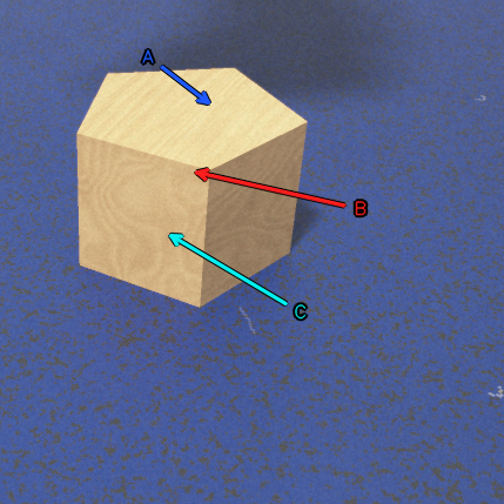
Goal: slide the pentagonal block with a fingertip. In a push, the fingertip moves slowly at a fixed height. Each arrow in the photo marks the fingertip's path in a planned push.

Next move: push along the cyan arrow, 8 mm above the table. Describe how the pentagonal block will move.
It slides, and turns clockwise by about 30° (seen from above).
